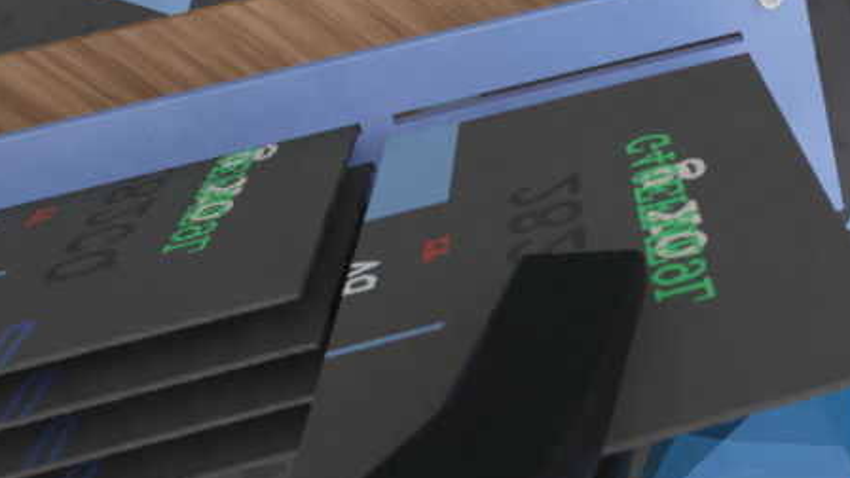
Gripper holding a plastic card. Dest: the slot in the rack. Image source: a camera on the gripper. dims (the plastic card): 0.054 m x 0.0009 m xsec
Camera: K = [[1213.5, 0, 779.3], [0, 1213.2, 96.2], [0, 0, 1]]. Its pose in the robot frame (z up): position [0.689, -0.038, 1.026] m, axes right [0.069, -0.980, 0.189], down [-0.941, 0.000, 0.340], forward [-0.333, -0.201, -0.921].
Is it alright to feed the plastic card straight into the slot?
Yes. It's lined up and straight, so push it straight in.

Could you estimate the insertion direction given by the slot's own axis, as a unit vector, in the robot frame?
[0.00, 0.00, -1.00]

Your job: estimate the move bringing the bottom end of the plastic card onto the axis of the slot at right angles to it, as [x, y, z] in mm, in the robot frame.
[0.0, -0.1, 0.0]

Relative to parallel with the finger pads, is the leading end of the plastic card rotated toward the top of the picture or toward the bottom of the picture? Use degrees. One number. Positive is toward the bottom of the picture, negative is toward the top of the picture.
1

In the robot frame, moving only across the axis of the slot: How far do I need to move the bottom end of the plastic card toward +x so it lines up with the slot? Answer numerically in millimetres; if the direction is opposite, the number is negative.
0.0

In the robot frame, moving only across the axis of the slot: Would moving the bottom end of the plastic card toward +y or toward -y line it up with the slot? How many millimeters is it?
0.1 mm -y

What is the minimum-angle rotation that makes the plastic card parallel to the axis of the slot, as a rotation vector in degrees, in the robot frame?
[0, 0, 0]

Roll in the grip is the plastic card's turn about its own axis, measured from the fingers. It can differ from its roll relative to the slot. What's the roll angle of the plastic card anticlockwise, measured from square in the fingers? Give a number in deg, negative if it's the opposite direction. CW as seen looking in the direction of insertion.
6
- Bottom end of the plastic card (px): (571, 97)
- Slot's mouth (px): (570, 77)
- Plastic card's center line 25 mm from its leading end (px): (578, 163)
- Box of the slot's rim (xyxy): [395, 31, 740, 124]
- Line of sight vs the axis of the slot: 19 deg
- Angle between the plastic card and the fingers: 13 deg
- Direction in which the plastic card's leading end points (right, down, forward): [-0.19, -0.34, 0.92]

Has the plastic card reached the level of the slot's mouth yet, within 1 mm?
No
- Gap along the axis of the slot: 9.2 mm
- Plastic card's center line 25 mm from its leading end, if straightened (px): (577, 163)
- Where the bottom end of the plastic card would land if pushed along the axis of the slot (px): (570, 77)
